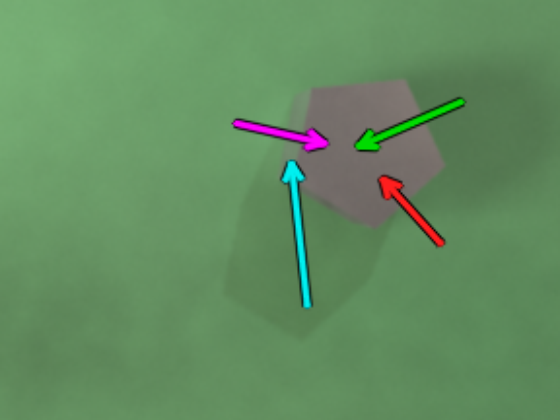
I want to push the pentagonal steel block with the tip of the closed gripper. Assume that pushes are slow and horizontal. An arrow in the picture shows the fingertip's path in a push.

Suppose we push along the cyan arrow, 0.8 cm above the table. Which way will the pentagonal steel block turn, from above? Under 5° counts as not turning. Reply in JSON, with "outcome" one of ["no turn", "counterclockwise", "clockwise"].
{"outcome": "clockwise"}
